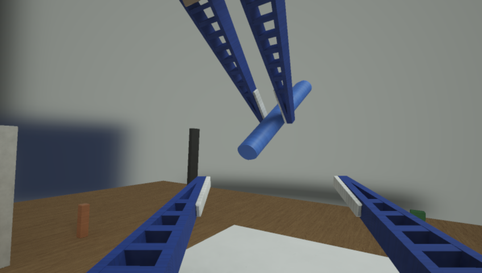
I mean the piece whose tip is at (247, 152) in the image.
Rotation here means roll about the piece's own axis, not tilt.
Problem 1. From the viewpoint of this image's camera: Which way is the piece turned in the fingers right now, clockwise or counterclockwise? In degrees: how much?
counterclockwise, 15.8°

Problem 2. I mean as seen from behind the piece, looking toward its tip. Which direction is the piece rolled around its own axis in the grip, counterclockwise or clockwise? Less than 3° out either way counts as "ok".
clockwise

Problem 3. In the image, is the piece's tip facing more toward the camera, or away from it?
toward

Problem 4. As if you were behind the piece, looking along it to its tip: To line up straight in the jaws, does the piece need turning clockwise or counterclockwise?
counterclockwise
